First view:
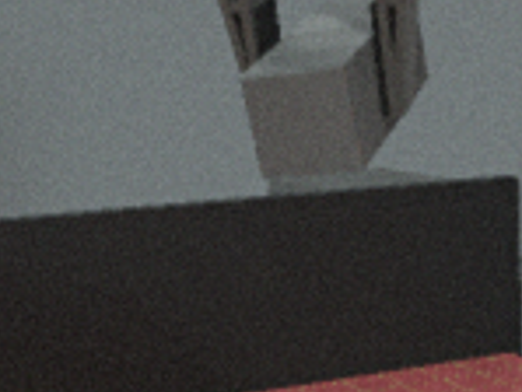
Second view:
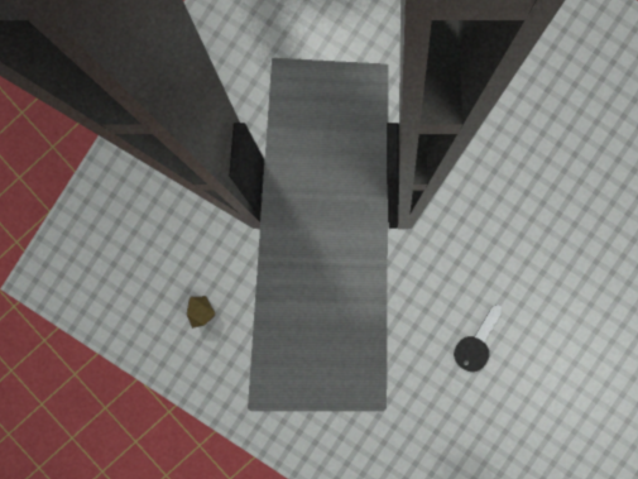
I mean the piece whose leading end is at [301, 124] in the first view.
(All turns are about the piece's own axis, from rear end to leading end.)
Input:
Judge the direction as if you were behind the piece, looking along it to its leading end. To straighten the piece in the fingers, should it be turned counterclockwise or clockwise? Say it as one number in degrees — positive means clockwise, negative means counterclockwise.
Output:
-4.7
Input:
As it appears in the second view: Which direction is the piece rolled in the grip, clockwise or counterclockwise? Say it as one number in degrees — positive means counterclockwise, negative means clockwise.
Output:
-4.7
